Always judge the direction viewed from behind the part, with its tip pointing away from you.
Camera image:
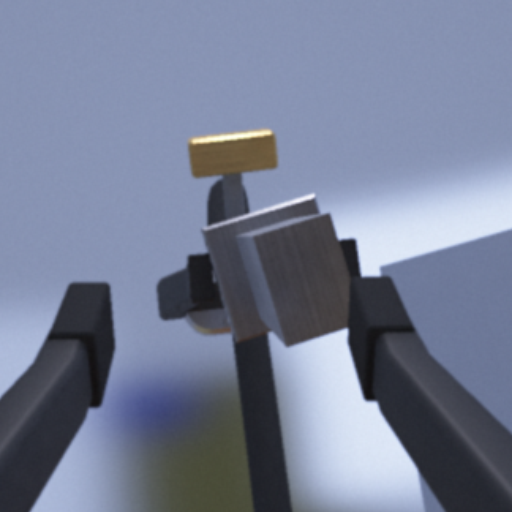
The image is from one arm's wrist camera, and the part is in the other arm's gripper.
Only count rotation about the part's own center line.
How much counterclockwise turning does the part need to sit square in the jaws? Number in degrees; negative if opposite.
11
